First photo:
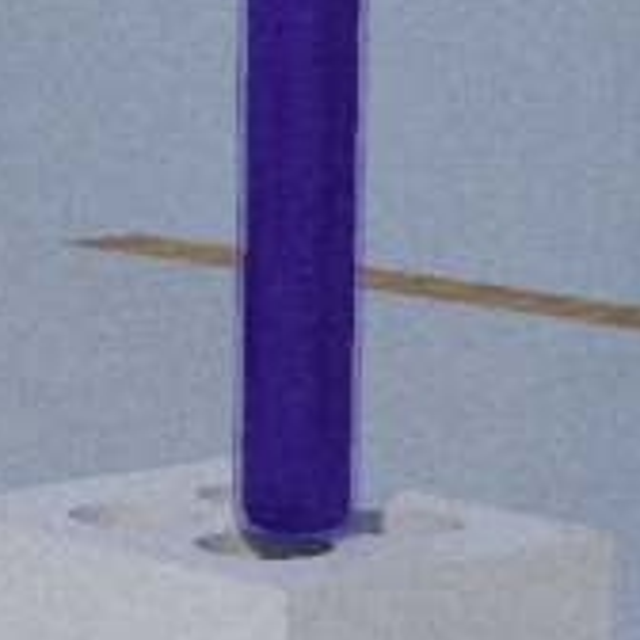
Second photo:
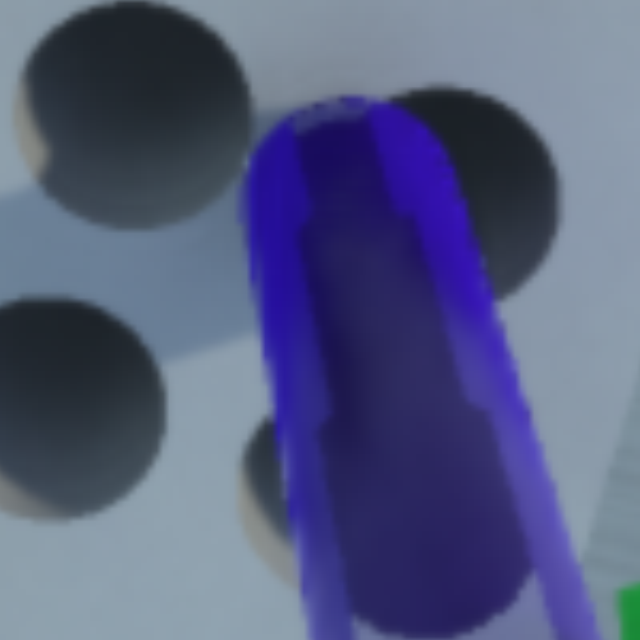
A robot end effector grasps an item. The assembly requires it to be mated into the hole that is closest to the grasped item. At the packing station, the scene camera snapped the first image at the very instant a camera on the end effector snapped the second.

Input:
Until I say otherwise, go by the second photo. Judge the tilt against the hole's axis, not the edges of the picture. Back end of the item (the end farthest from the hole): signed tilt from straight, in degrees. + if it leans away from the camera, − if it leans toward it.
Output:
-2.2°

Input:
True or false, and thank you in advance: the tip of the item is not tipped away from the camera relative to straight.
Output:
False

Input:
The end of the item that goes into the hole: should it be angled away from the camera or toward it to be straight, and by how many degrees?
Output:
Toward the camera, 2.2°

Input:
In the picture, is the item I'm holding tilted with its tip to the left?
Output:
Yes

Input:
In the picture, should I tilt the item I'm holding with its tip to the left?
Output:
No

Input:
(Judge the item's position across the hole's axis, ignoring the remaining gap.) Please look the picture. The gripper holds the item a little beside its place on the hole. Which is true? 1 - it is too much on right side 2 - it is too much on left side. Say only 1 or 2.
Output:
2

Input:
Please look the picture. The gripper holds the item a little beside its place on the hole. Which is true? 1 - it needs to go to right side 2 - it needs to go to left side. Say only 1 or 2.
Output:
1
